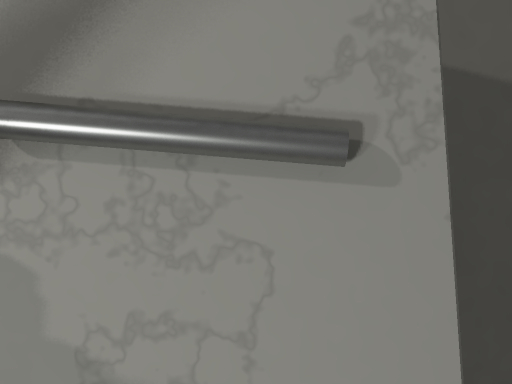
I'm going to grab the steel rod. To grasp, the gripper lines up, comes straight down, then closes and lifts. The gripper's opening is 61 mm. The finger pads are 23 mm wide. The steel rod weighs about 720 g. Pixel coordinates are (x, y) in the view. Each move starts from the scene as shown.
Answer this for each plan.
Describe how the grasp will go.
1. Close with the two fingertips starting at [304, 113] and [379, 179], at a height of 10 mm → A finger hits the steel rod on the way in.
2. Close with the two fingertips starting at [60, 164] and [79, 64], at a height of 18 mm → It slips out of the fingers as they lift.
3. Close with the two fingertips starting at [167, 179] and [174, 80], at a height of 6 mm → It's held firmly, and lifts cleanly.
